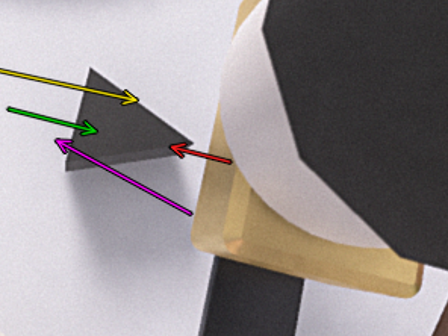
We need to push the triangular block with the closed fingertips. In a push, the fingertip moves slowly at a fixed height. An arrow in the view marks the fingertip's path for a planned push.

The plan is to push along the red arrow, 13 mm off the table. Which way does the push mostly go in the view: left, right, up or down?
left

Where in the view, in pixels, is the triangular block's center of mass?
(113, 131)

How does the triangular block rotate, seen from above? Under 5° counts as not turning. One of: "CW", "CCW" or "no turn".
no turn
